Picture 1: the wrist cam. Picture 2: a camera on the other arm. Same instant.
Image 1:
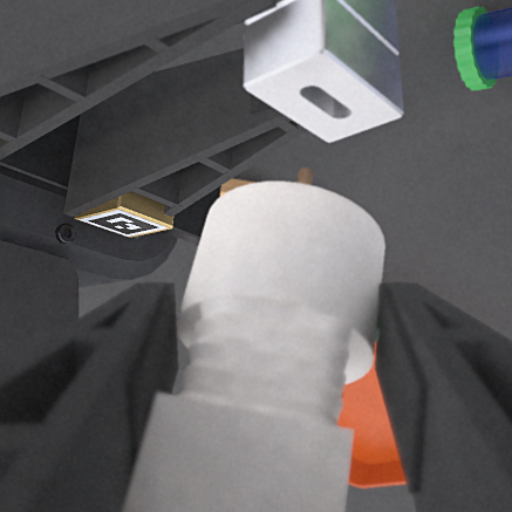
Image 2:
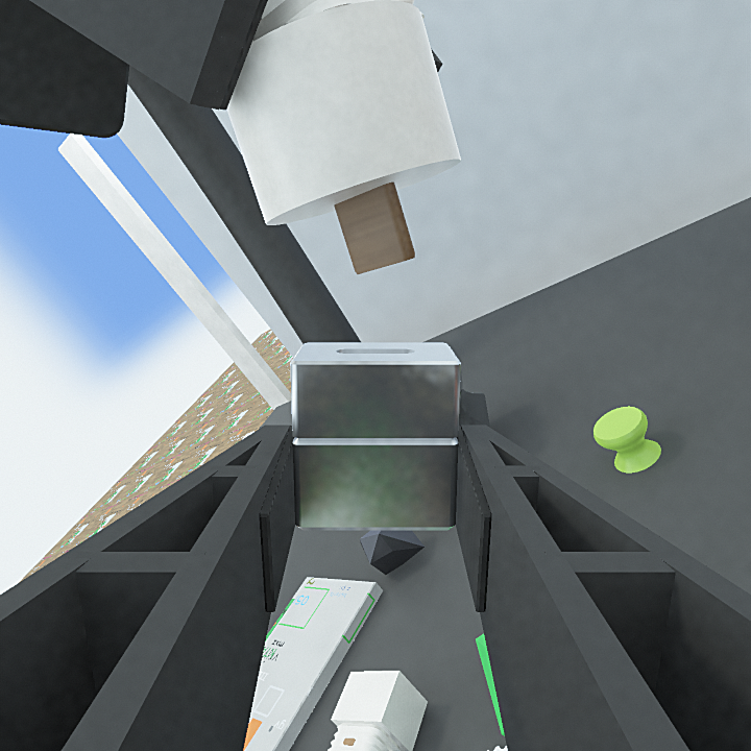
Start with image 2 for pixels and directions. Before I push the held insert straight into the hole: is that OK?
No. Swing the held insert's tail end 17° right, pivoting on its tip. Turn it 39° counterclockwise, as seen from its tail end. Shift the held insert 1.3 mm left and 5.1 mm away from the camera. Then slide it straight in.
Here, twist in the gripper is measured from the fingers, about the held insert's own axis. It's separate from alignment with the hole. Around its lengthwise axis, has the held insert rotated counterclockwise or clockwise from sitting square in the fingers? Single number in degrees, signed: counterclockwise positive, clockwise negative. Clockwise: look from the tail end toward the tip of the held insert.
-2
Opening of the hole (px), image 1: x=326, y=102
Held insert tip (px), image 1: x=304, y=188
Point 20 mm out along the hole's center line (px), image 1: x=330, y=229
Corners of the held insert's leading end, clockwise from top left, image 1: x=299, y=167, x=313, y=169, x=308, y=207, x=295, y=205
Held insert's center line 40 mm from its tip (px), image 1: x=251, y=459
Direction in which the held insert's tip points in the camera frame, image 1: [0.18, -0.80, 0.57]
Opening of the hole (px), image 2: x=375, y=351
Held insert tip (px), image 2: x=385, y=266
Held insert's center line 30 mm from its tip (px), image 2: x=309, y=18
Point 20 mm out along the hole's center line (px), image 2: x=375, y=202
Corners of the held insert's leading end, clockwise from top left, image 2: x=354, y=275, x=364, y=272, x=417, y=256, x=408, y=260
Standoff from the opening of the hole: 11.9 mm
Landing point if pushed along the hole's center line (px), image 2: x=384, y=358
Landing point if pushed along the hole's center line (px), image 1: x=303, y=117
